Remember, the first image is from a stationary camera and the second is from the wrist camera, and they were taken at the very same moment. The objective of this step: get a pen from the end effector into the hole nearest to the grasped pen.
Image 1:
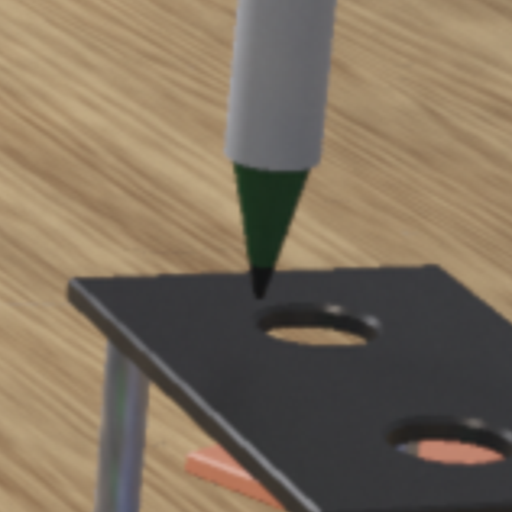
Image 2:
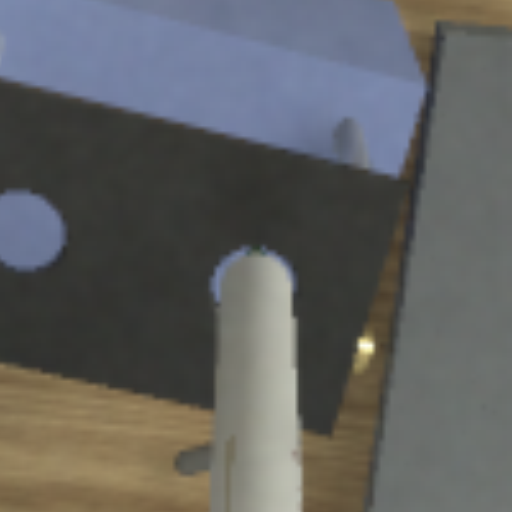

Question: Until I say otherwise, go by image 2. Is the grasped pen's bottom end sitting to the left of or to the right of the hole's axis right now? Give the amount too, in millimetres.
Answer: right, 0.5 mm

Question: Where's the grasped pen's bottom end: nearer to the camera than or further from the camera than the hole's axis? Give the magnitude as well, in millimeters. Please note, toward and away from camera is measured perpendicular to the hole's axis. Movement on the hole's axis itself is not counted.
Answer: nearer, 7.7 mm

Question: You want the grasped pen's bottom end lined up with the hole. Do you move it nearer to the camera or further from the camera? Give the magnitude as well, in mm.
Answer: further, 7.7 mm

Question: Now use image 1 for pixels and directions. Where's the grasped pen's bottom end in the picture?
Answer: (259, 298)

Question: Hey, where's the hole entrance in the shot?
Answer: (317, 323)

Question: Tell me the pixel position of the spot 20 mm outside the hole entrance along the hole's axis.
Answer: (334, 142)

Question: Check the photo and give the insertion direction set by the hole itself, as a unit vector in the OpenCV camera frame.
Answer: [-0.10, 0.95, 0.30]

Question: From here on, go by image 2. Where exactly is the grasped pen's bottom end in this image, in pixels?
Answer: (255, 249)

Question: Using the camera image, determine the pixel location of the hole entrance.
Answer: (253, 289)

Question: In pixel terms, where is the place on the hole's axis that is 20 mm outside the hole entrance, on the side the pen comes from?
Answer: (254, 341)

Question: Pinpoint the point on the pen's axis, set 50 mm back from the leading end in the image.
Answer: (255, 395)

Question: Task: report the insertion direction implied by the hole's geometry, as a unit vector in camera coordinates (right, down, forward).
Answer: [-0.01, -0.55, 0.83]

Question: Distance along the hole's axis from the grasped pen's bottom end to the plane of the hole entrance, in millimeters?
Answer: 3.7 mm

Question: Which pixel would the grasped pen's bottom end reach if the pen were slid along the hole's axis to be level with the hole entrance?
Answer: (255, 240)

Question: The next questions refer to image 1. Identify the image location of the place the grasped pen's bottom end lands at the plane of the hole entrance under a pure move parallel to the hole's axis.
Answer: (256, 331)
